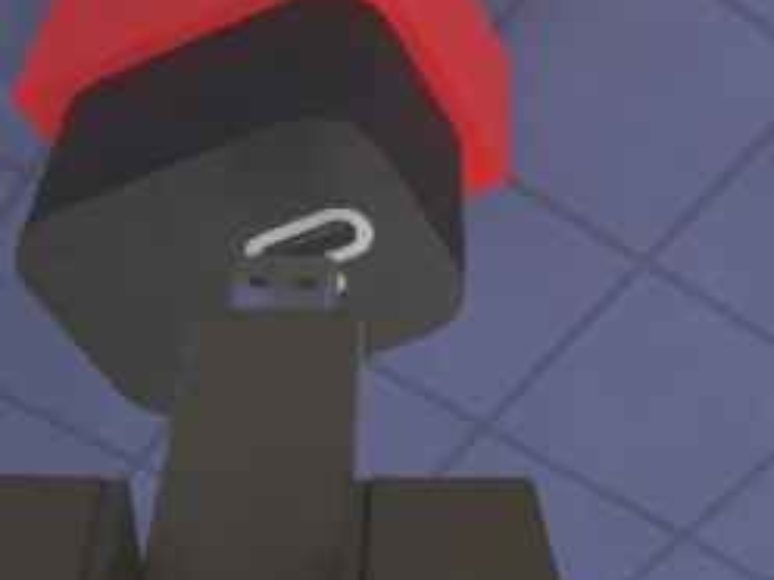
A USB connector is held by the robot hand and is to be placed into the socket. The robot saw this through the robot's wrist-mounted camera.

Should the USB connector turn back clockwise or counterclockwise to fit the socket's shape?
counterclockwise

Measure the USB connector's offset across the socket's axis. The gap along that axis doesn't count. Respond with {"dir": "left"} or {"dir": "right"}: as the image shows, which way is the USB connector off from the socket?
{"dir": "left"}

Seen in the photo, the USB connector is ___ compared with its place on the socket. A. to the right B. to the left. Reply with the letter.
B

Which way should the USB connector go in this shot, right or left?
It should go right.

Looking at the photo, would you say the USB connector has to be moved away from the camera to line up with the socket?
Yes

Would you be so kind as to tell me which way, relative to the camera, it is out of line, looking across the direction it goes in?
Toward the camera
